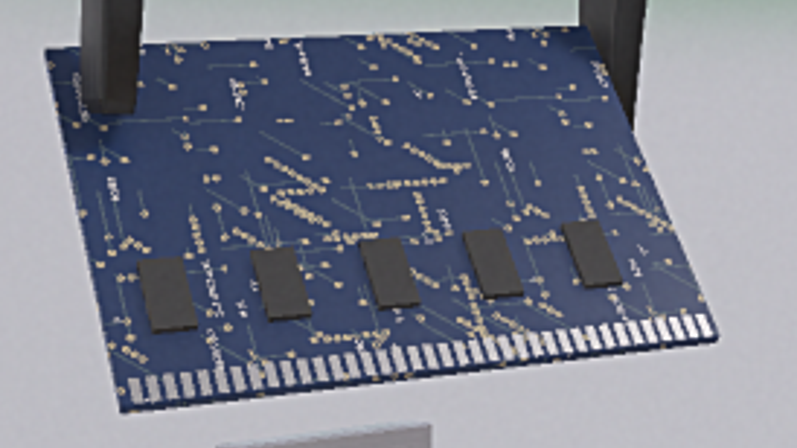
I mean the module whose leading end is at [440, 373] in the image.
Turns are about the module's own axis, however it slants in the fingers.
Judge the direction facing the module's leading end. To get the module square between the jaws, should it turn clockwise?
Yes
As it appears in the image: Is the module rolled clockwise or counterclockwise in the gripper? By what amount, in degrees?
9.7 degrees counterclockwise
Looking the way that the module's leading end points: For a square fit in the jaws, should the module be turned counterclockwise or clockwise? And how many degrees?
9.7 degrees counterclockwise
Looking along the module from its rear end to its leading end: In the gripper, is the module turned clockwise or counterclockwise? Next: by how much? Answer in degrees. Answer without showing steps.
9.7 degrees clockwise
